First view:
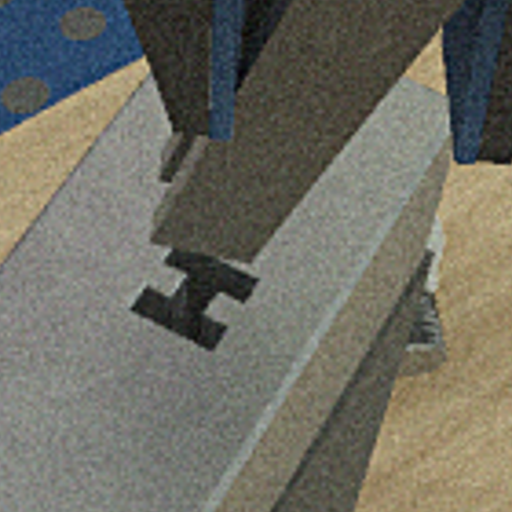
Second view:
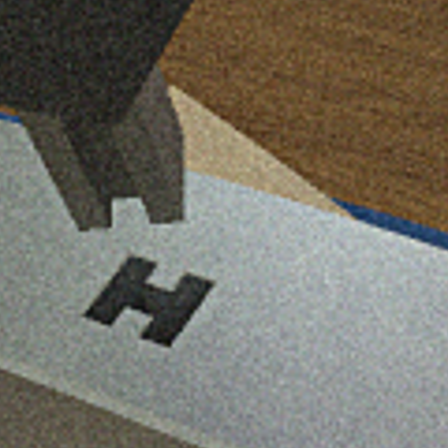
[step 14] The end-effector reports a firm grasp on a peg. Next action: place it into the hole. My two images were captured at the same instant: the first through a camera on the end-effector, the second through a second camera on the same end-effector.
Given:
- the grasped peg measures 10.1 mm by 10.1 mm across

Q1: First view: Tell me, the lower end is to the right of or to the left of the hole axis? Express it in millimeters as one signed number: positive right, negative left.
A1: 1.2

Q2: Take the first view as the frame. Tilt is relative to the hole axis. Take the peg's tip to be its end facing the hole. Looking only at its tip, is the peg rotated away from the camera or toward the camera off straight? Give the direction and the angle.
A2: Away from the camera, 8°

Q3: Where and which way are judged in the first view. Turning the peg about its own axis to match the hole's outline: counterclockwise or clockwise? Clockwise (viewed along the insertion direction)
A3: Clockwise

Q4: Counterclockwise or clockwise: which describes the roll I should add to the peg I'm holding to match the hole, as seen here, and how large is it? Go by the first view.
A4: Clockwise, 25°.

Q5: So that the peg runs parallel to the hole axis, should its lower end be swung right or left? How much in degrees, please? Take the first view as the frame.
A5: Right, 16 degrees

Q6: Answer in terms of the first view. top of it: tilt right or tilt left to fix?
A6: left

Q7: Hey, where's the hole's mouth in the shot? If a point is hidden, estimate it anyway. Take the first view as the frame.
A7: (194, 293)

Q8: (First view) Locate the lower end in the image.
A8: (204, 209)

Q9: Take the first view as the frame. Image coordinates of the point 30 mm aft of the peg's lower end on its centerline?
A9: (307, 51)

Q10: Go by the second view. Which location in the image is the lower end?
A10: (133, 183)

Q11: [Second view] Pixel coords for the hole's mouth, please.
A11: (148, 297)

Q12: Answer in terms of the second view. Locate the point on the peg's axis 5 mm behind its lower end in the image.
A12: (120, 154)

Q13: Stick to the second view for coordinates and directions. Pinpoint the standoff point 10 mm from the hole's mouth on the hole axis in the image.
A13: (138, 226)

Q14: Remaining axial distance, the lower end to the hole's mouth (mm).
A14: 16.5 mm

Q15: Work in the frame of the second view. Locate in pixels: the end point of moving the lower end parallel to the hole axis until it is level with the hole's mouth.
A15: (150, 305)

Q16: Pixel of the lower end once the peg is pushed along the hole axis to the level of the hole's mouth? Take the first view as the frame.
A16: (205, 292)
